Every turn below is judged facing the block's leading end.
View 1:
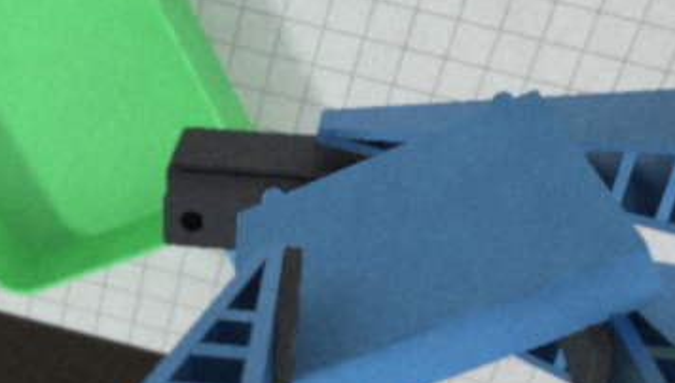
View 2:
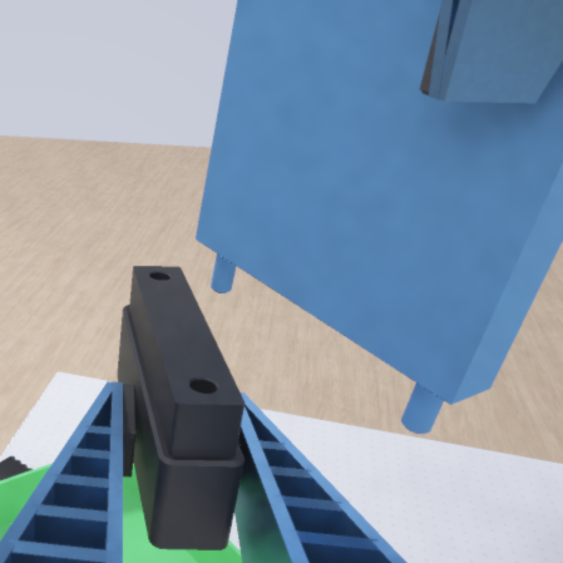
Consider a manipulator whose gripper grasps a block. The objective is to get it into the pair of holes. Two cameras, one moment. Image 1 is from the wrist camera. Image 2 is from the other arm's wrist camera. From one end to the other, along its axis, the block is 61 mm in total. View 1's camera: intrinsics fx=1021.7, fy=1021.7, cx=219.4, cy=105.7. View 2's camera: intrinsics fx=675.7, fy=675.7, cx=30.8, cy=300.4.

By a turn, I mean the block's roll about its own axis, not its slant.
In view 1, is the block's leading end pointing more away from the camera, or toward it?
away
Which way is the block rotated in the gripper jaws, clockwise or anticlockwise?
clockwise
